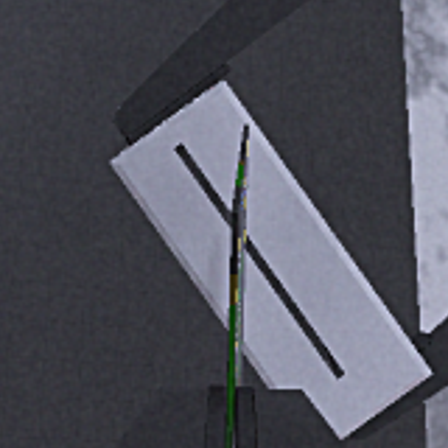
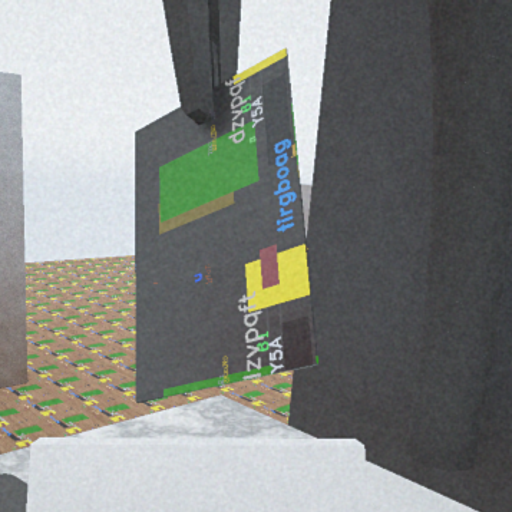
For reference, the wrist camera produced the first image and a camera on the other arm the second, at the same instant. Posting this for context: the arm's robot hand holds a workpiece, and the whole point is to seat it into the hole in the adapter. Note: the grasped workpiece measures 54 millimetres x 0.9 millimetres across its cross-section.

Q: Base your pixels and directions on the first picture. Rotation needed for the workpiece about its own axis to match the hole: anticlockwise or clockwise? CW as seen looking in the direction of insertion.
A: Anticlockwise
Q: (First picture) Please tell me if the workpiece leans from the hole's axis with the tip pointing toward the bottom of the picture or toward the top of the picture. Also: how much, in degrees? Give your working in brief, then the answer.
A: Tip at (242, 269)
50 mm back along its center line: (236, 350)
If it were straight, that would be at (249, 324)
The difference has a component of 26.8 px toward the bottom of the picture
At about 7.02 px/mm, that's 26.8 / 7.02 = 3.8 mm
Its back end leans asin(3.8 / 50) = 4° that way, so its tip points toward the top of the picture
=> 4° up
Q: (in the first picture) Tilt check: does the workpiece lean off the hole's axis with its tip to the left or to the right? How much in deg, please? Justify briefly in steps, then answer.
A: Tip at (242, 269)
50 mm back along its center line: (236, 350)
If it were straight, that would be at (249, 324)
The difference has a component of 13.3 px to the left
At about 6.96 px/mm, that's 13.3 / 6.96 = 1.9 mm
Its back end leans asin(1.9 / 50) = 2° that way, so its tip points to the right
=> 2° right
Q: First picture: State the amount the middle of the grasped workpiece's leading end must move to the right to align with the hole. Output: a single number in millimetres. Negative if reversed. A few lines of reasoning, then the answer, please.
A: Tip at (242, 269), hole at (259, 260)
Gap along the axis ≈ 14.0 mm
Pushed straight in, it lands at (241, 258)
Its miss has a component of 18.2 px to the left
Scale that way ≈ 5.12 px/mm
Offset = 18.2 / 5.12 = 3.6 mm
=> +3.6
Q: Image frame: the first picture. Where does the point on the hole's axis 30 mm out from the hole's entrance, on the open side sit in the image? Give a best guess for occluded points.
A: (265, 286)
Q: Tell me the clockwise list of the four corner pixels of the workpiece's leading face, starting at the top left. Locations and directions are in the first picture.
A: (243, 131), (248, 131), (241, 407), (236, 407)
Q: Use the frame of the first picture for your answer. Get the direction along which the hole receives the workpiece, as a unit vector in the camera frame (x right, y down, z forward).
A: [0.01, 0.04, 1.00]
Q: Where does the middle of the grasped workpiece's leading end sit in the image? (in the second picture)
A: (218, 386)
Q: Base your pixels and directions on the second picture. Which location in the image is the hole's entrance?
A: (208, 443)
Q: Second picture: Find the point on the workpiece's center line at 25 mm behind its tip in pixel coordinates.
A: (213, 290)
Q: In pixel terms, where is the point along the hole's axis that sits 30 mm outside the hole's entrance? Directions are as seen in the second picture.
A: (208, 319)
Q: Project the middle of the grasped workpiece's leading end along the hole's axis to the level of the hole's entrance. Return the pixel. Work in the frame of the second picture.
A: (218, 443)
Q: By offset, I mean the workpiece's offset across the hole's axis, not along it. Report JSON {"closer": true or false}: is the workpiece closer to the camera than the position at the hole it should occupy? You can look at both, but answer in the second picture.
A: {"closer": false}
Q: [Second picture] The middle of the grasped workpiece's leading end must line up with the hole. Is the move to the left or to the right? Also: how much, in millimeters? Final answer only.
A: 2.4 mm left
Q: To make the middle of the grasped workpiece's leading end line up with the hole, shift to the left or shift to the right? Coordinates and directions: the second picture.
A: Left
